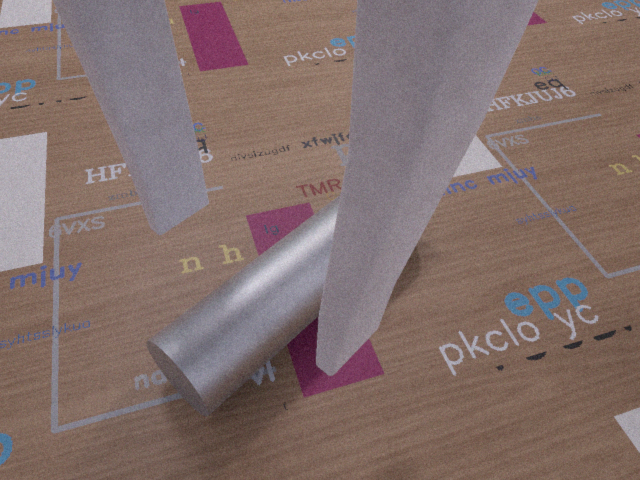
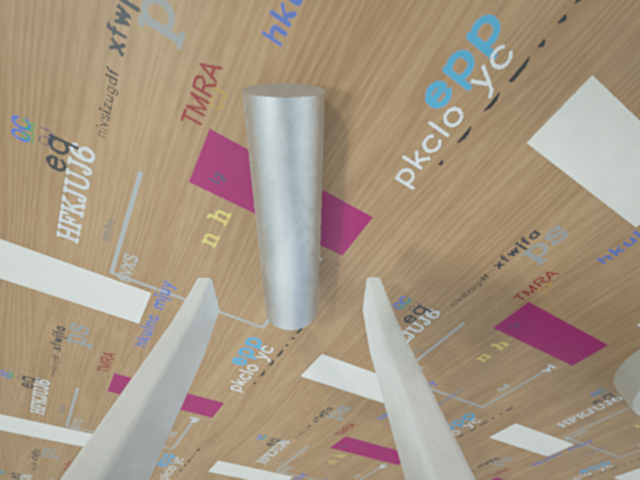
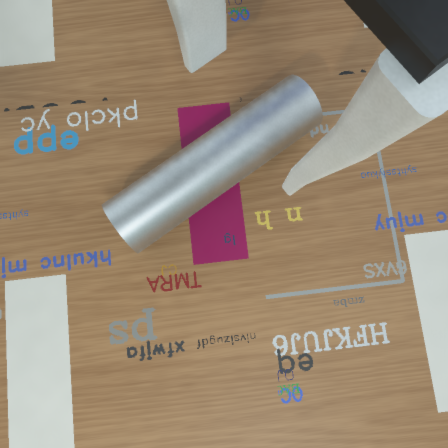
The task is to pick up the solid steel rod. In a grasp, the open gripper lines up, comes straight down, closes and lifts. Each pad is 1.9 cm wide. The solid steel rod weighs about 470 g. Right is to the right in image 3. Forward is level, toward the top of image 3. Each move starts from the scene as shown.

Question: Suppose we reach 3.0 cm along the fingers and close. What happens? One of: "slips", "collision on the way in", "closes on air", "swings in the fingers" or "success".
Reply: success

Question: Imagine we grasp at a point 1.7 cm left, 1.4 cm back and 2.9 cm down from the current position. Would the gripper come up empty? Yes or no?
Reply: No

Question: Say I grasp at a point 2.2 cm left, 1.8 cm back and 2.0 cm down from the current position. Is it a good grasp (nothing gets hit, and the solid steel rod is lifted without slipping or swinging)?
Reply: Yes.
